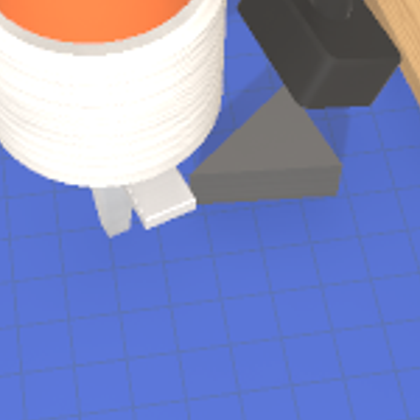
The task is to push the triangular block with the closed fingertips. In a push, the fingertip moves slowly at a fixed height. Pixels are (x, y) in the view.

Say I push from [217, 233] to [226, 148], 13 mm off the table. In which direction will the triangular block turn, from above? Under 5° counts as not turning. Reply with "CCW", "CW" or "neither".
CW
